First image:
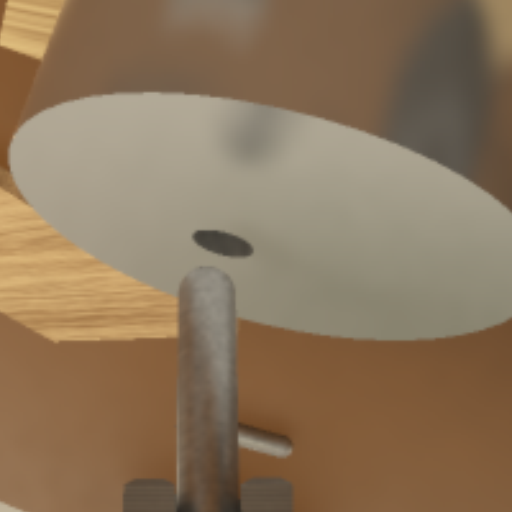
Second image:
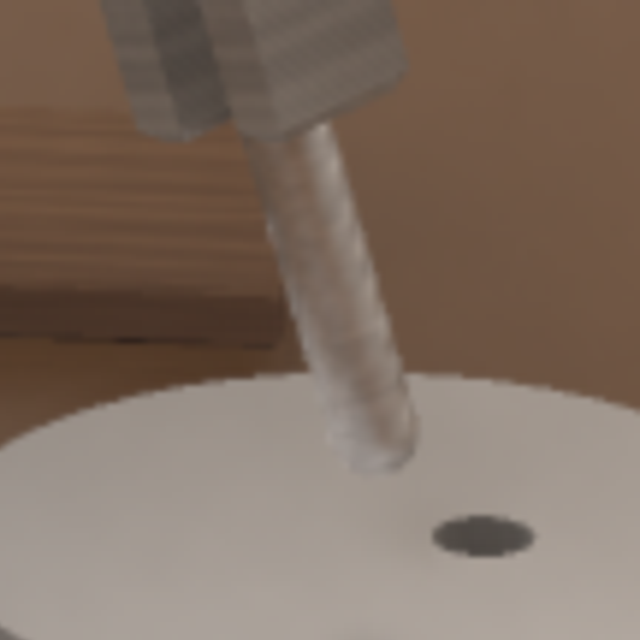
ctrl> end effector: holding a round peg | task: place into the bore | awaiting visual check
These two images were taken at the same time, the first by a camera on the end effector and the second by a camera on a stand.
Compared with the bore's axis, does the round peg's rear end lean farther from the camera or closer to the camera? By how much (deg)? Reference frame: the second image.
Farther, 5 deg
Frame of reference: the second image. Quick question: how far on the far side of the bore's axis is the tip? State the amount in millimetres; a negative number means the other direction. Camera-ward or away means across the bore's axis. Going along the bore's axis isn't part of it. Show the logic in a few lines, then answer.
The second image: tip at (386, 473), bore at (483, 536)
The first image: tip at (206, 270), bore at (223, 243)
Let g be the gap along the axis, d the offset away from the second image's camera, and s the offset to the right in the second image
s ≈ -6.1 mm
In the second image it looks 3.7 mm out along the axis: 0.92 g + 0.38 d = 3.7
In the first image it looks -0.8 mm across the axis (right is positive): 0.81 d - 0.59 s = -0.8
Solving: g = 6.3 mm, d = -5.4 mm
=> -5.4
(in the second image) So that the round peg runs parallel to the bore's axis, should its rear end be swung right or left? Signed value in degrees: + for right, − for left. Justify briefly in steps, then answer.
Tip at (386, 473)
20 mm back along its center line: (296, 166)
If it were straight, that would be at (391, 163)
The difference has a component of 95.0 px left
At about 16.55 px/mm, that's 95.0 / 16.55 = 5.7 mm
Its rear end leans asin(5.7 / 20) = 17° that way, so its tip points right
=> 17
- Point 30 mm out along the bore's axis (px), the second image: (493, 75)
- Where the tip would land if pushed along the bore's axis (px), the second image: (385, 568)
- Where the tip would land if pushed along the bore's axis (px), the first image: (223, 212)
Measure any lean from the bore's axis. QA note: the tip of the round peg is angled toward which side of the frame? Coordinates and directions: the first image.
Left
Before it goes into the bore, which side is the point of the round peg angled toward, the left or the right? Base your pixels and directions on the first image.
It's angled toward the left.
